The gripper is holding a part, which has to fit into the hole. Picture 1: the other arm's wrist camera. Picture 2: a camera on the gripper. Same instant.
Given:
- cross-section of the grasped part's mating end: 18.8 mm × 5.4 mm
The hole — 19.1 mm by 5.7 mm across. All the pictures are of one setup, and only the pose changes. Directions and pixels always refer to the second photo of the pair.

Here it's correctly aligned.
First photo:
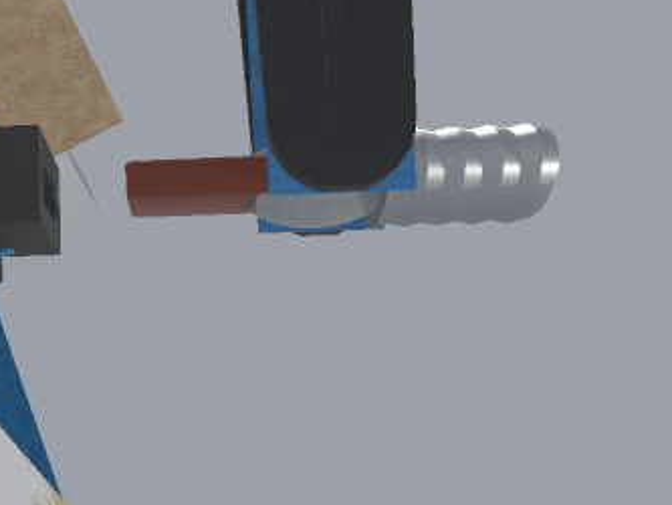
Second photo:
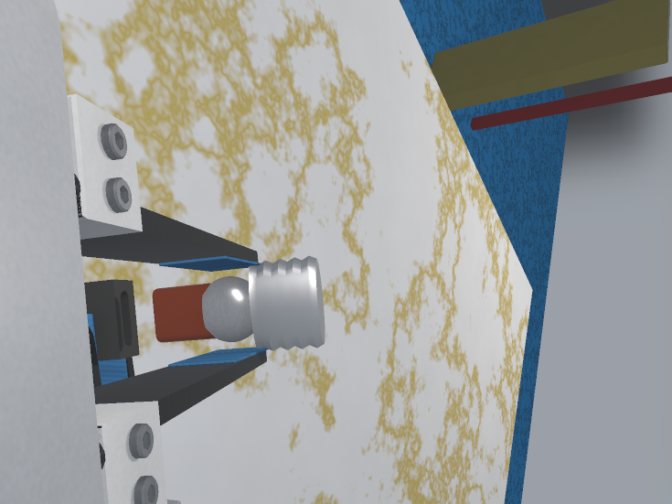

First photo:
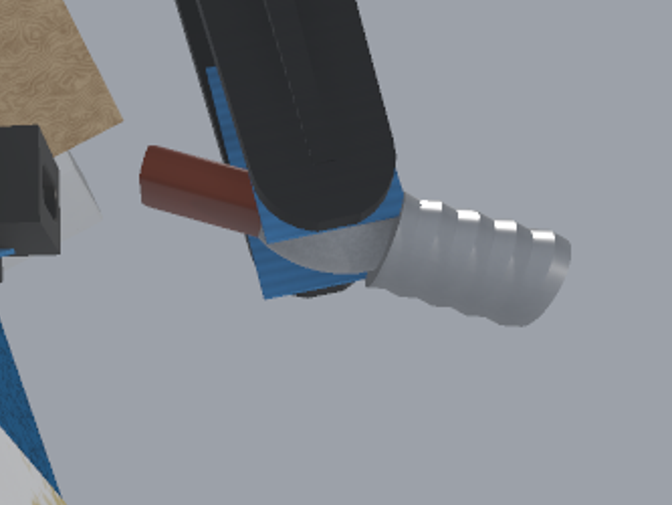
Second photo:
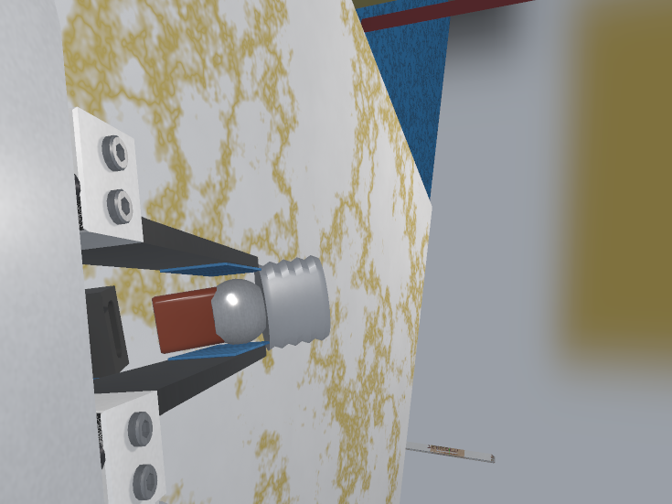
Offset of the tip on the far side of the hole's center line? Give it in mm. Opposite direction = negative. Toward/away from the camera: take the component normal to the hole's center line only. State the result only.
-2.1
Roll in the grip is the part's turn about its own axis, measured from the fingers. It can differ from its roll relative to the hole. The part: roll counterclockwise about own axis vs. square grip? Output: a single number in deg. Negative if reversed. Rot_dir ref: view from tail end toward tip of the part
6
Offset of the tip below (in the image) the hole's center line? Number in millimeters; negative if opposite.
0.4
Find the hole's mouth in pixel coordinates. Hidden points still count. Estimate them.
(115, 329)
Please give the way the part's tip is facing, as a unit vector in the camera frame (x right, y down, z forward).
[-0.95, 0.17, -0.25]

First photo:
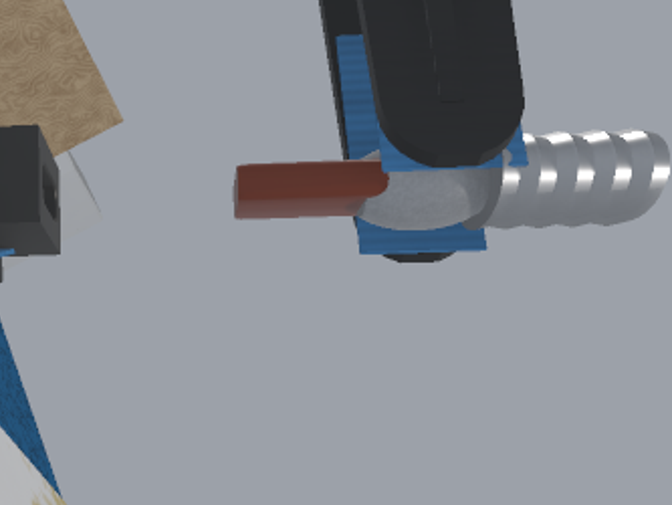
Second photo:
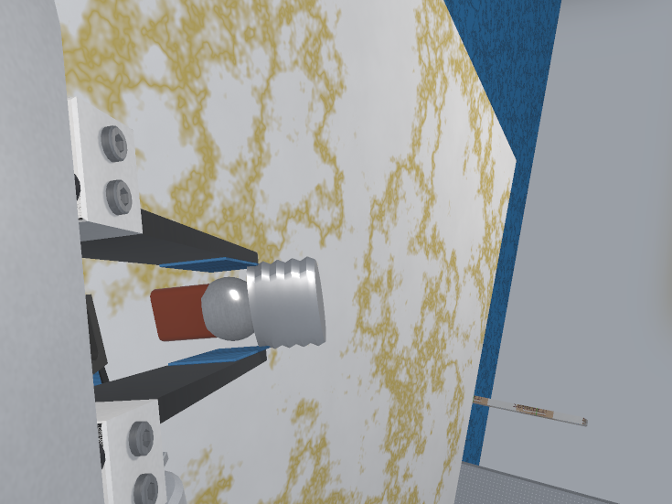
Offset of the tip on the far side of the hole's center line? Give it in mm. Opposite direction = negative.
-1.5
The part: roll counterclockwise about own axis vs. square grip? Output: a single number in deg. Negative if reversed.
15
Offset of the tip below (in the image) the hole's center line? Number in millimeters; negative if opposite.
-5.0
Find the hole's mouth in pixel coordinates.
(90, 335)
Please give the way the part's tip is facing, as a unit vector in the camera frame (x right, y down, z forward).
[-0.97, 0.08, 0.23]

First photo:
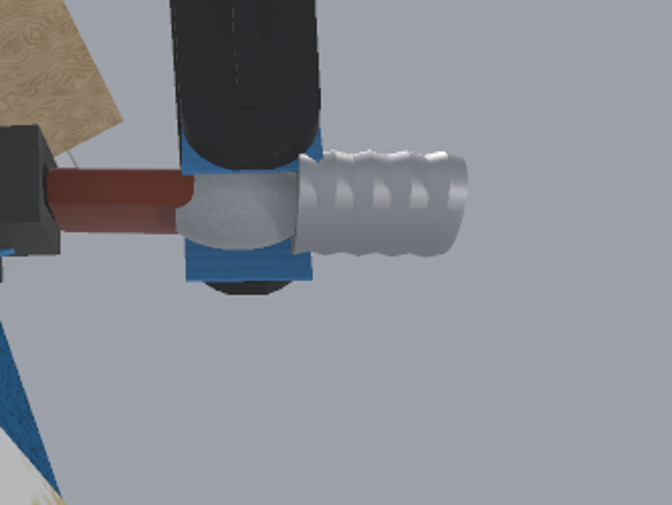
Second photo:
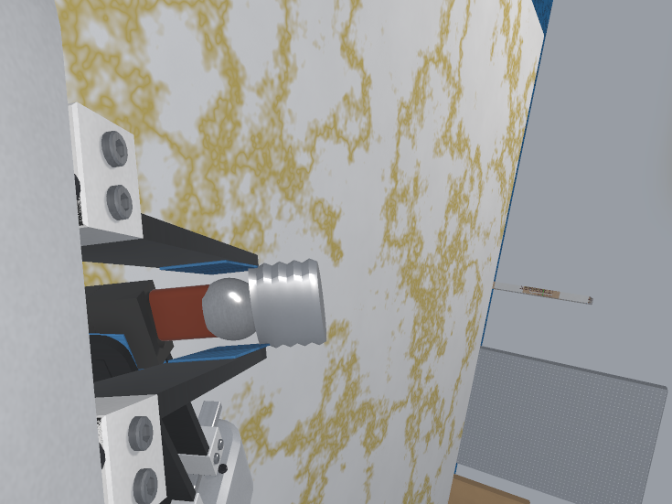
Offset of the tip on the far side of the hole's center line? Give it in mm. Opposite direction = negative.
-0.7
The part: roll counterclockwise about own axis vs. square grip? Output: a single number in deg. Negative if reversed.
21
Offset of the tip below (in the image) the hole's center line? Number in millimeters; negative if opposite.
-2.6
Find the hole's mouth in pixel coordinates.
(156, 323)
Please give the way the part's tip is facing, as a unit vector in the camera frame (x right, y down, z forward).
[-0.98, 0.08, 0.18]

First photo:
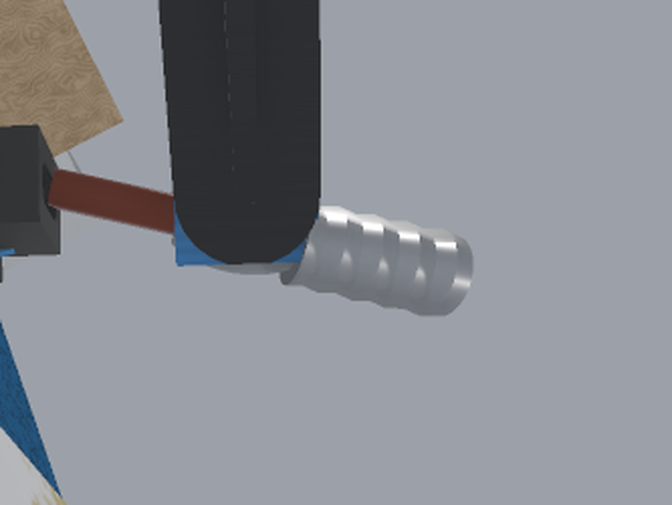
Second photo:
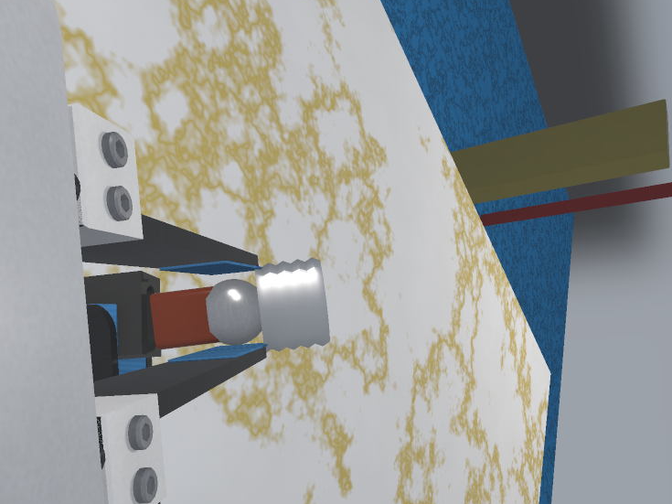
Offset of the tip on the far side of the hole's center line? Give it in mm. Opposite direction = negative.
-0.5
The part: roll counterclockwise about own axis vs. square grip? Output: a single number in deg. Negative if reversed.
0
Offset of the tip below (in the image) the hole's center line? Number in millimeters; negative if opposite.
2.5
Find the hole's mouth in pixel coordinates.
(151, 314)
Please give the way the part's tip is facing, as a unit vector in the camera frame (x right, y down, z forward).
[-0.99, 0.12, -0.02]
